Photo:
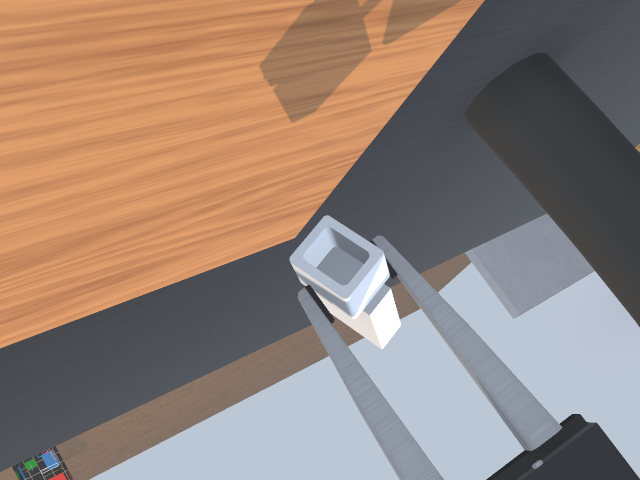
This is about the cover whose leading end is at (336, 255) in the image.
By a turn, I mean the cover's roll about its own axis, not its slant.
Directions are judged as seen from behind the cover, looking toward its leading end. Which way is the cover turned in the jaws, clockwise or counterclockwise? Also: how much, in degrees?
17° clockwise
